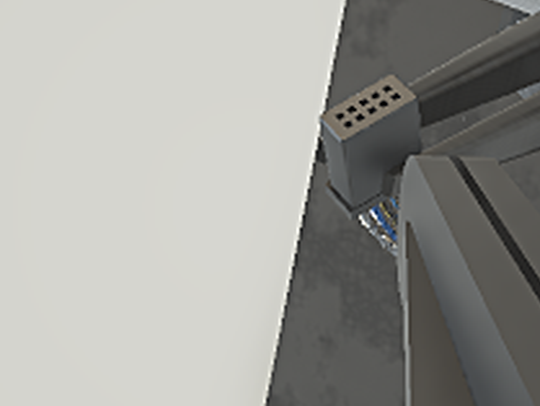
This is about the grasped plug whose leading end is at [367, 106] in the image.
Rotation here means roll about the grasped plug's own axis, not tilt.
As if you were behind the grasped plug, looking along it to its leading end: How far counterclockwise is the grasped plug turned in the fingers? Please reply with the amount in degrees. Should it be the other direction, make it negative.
19
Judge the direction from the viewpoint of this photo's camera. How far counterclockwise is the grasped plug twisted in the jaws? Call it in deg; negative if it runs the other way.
-19
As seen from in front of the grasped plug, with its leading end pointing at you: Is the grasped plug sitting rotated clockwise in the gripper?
Yes
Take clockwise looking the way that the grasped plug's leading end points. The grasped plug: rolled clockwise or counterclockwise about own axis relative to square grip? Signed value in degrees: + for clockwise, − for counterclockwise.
-19
